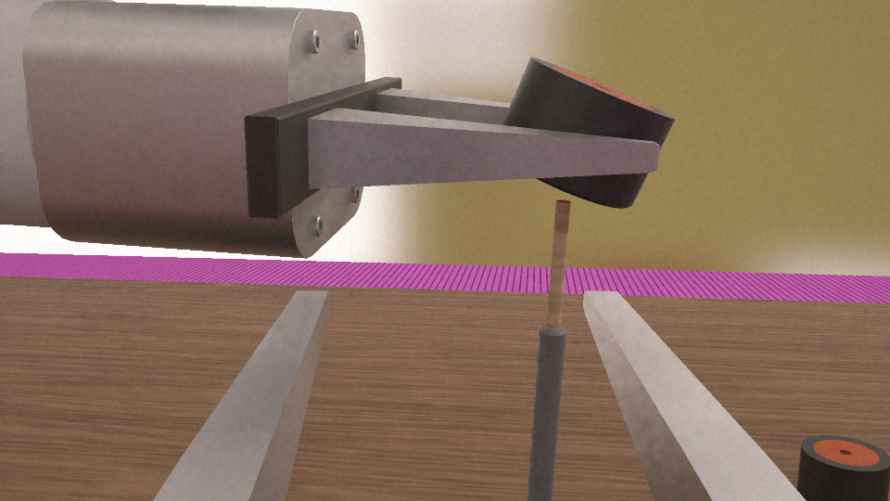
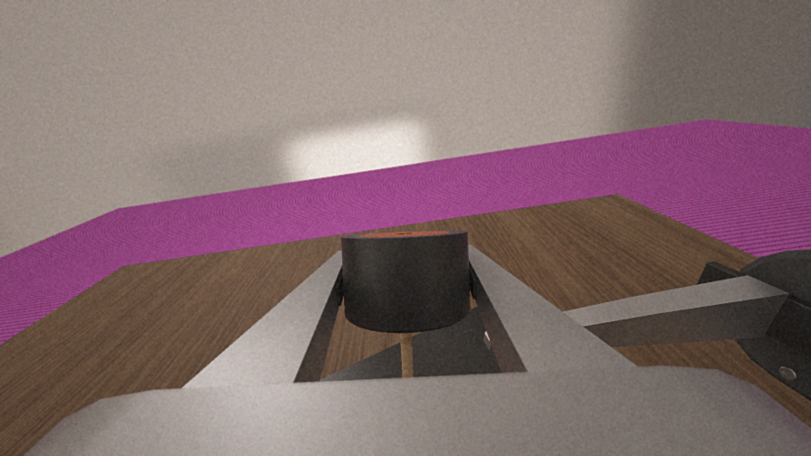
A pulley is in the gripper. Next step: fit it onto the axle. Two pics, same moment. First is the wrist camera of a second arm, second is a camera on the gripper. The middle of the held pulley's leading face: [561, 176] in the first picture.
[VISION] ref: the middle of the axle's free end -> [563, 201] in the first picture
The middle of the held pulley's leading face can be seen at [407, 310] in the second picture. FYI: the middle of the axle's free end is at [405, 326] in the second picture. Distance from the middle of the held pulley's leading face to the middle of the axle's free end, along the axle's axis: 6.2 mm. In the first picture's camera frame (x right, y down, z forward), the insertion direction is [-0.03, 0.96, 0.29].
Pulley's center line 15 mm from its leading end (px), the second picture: [405, 258]
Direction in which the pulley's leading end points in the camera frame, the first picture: [-0.37, 0.87, 0.31]
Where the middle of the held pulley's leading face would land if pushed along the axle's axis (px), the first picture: [559, 201]

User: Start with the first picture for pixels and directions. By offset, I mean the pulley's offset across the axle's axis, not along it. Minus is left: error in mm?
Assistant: -0.9 mm

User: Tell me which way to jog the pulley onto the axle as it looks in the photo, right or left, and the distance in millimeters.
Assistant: Right, 0.9 millimeters

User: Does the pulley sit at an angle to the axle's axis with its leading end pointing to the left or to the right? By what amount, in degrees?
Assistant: Left, 20.0°

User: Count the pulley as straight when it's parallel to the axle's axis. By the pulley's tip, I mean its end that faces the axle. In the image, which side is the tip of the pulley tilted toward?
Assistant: Left
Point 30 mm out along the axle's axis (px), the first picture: [573, 71]
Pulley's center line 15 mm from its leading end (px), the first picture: [588, 116]
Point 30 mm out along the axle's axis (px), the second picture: [400, 232]

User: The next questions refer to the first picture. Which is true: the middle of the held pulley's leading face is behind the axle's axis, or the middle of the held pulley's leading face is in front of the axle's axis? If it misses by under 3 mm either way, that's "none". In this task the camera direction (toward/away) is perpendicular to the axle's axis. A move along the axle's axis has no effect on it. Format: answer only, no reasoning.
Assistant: none
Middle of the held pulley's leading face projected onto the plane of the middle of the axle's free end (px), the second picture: [408, 328]
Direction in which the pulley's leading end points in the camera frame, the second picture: [0.04, 1.00, 0.03]
